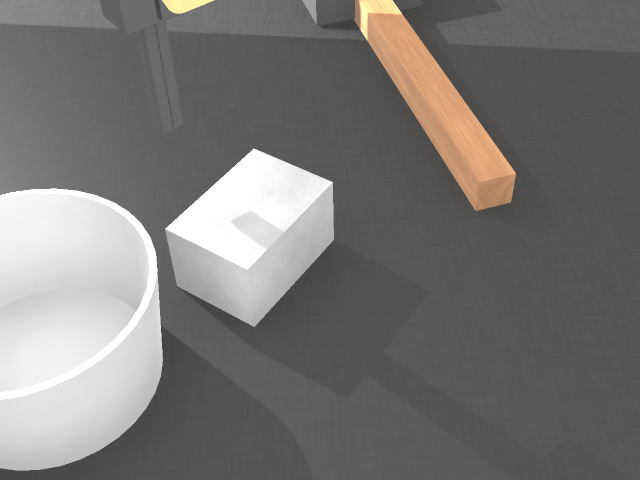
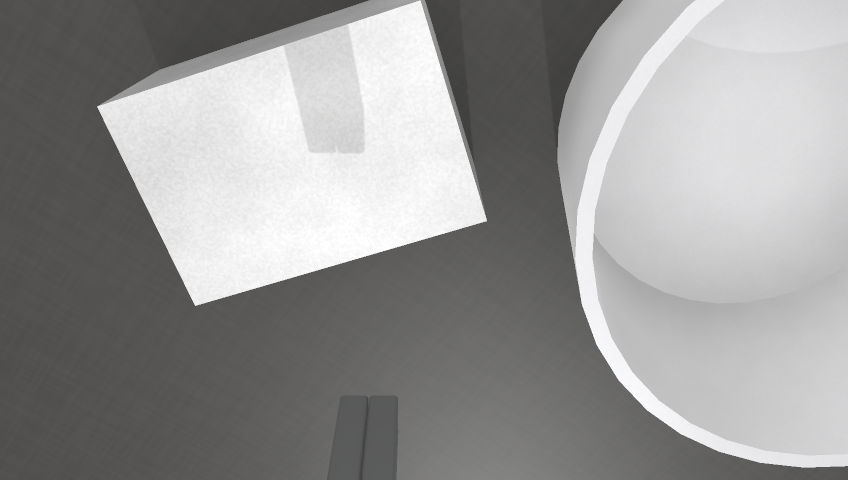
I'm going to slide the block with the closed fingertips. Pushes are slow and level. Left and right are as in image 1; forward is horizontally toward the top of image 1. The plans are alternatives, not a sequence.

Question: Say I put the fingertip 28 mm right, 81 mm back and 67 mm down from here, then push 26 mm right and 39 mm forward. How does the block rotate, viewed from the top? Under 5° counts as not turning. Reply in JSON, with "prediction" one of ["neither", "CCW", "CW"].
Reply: {"prediction": "CCW"}

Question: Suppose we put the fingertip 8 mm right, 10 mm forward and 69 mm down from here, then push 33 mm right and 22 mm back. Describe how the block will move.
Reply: It slides, and turns clockwise by about 25° (seen from above).
